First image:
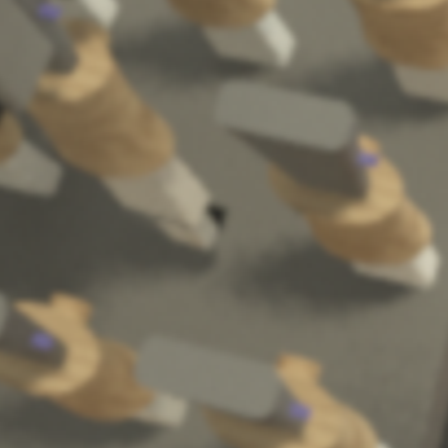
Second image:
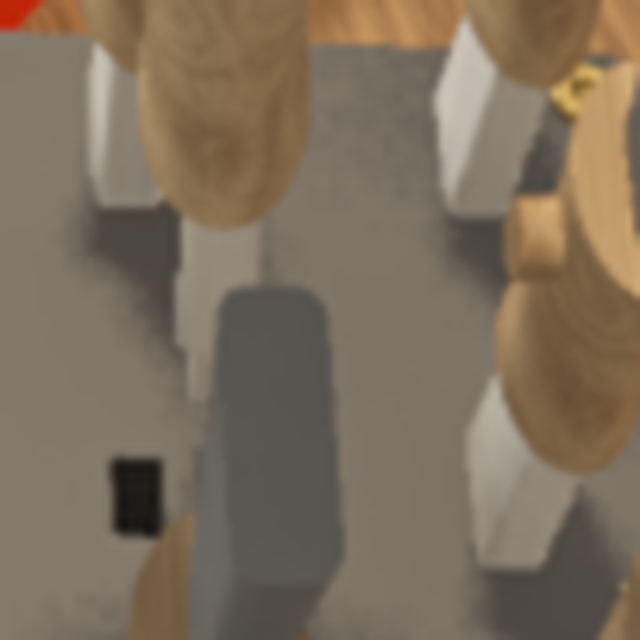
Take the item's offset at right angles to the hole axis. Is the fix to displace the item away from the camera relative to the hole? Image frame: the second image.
No
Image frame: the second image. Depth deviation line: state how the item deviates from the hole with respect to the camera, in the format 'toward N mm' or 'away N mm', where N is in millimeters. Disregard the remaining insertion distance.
away 5.8 mm
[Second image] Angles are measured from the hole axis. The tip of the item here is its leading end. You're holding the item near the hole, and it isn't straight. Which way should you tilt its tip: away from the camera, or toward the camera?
toward
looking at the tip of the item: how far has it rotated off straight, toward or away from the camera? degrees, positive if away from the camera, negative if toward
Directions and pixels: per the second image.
+3.5°
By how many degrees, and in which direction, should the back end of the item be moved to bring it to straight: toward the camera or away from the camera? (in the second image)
3.5°, away from the camera
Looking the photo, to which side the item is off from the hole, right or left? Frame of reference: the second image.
Right
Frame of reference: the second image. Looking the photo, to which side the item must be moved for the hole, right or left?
Left
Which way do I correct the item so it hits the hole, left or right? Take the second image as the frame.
left
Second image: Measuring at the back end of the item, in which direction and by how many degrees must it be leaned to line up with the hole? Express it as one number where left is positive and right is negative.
-4.7°
